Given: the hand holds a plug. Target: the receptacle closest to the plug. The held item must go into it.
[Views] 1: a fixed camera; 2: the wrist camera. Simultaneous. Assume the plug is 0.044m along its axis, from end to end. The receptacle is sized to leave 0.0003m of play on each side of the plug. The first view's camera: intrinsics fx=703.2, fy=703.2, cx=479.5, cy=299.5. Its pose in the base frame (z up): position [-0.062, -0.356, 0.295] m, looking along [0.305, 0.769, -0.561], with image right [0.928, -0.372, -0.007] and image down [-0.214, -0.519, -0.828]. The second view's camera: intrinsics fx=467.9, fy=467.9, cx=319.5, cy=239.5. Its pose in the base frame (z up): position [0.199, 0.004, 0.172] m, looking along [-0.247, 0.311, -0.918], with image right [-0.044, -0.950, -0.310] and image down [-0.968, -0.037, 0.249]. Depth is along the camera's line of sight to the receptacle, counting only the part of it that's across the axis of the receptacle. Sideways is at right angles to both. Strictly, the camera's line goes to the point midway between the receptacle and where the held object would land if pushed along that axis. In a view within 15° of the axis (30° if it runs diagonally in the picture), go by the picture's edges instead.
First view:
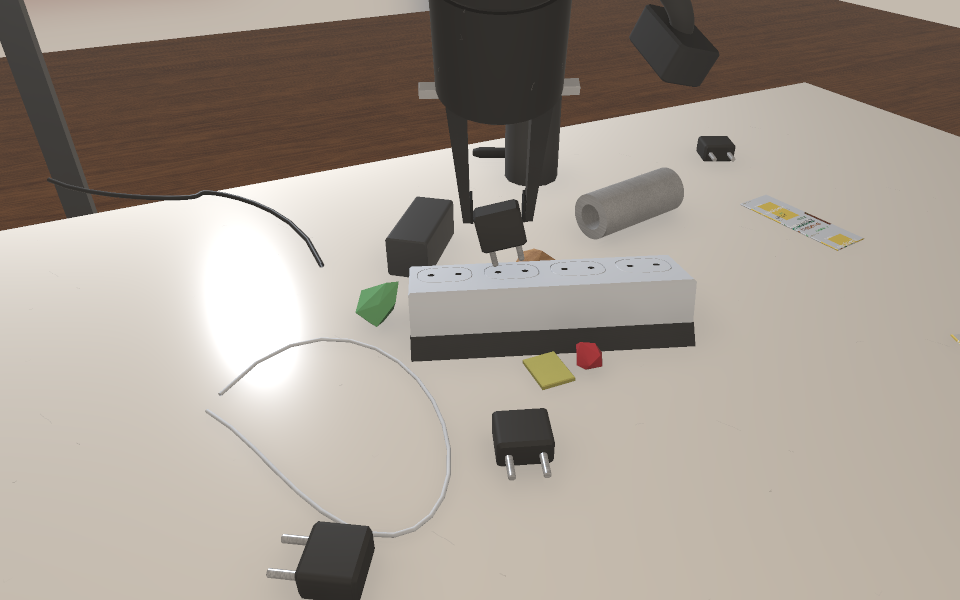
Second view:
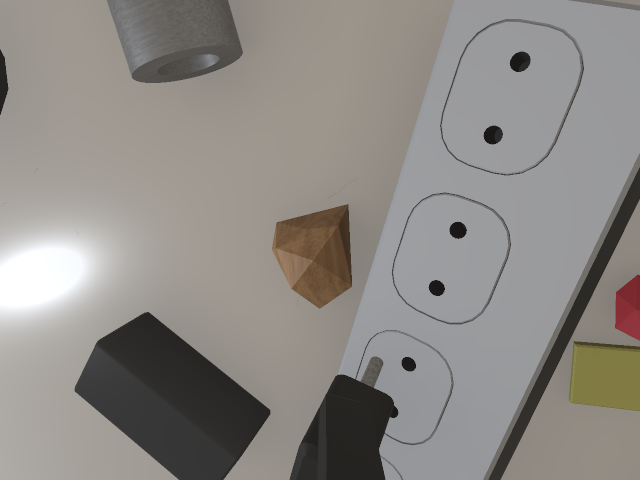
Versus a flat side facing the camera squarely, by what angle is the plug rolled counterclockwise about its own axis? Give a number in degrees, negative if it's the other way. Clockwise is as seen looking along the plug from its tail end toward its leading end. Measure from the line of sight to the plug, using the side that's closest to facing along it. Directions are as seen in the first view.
-3
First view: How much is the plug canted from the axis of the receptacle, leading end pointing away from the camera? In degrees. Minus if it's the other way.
13
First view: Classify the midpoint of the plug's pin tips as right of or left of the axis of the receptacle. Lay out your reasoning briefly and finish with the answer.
Leading end at [508, 262], receptacle at [511, 271]
Gap along the axis ≈ 3.5 mm
Pushed straight in, it lands at [508, 267]
Its miss has a component of 2.7 px left
Scale that way ≈ 1.42 px/mm
Offset = 2.7 / 1.42 = 1.9 mm
=> Left
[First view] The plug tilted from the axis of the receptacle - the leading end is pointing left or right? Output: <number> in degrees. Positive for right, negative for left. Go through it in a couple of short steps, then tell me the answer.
Leading end at [508, 262]
30 mm back along its center line: [499, 226]
If it were straight, that would be at [508, 221]
The difference has a component of 8.6 px left
At about 1.45 px/mm, that's 8.6 / 1.45 = 5.9 mm
Its tail end leans asin(5.9 / 30) = 11° that way, so its leading end points right
=> 11
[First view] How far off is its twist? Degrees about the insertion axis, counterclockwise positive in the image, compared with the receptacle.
-3
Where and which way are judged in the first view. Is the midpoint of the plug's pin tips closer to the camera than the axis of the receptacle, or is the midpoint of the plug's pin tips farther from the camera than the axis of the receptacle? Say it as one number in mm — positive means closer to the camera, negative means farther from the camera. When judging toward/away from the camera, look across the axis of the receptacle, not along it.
-9.2
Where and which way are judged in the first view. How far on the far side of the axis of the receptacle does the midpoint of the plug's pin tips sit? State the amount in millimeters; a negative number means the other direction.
9.2
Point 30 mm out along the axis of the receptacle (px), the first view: [511, 230]
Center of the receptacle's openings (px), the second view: [399, 388]
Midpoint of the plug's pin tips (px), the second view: [369, 380]
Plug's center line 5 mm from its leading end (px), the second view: [365, 391]
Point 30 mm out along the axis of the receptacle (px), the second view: [360, 435]
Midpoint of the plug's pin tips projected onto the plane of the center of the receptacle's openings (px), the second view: [374, 376]
